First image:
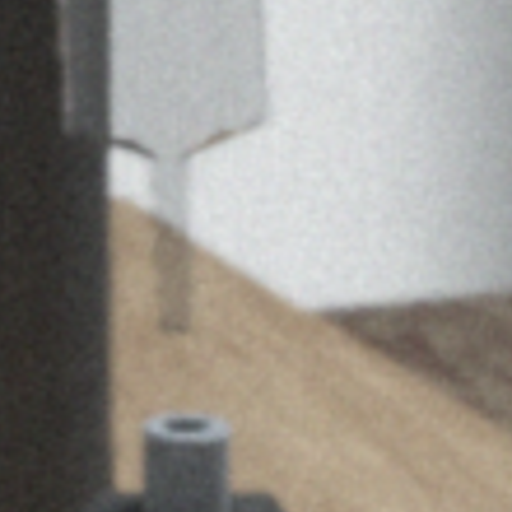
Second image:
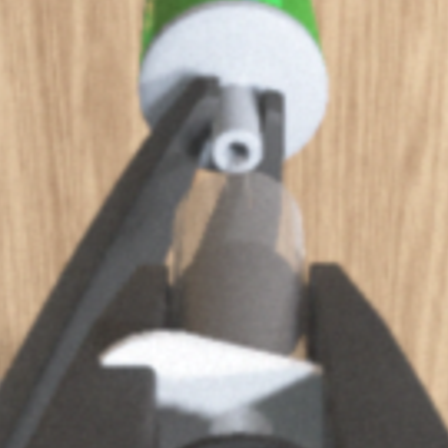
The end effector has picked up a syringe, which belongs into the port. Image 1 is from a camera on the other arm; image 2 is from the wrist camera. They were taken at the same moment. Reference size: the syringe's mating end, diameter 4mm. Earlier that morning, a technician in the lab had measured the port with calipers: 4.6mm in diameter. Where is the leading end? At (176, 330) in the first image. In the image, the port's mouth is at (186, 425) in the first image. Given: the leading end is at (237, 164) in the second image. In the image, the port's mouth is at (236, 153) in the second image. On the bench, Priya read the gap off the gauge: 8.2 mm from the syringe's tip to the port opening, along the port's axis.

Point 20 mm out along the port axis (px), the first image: (186, 208)
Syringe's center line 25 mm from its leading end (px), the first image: (164, 60)
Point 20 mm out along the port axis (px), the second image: (241, 221)
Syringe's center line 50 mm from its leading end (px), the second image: (239, 355)
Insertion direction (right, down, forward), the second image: [-0.01, -0.38, 0.93]
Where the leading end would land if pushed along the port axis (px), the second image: (235, 138)
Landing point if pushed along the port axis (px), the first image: (176, 416)

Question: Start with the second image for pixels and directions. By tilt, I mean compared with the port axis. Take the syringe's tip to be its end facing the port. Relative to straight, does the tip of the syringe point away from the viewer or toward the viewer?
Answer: away

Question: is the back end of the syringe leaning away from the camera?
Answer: no

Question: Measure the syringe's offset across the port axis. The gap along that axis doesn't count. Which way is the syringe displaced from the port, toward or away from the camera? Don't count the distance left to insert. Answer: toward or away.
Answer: toward

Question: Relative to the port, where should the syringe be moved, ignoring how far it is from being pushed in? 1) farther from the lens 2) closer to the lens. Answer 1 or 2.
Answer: 1

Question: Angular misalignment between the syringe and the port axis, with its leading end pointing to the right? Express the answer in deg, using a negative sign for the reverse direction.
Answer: 1

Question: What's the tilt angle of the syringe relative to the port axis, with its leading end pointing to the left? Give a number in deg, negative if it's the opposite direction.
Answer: -1
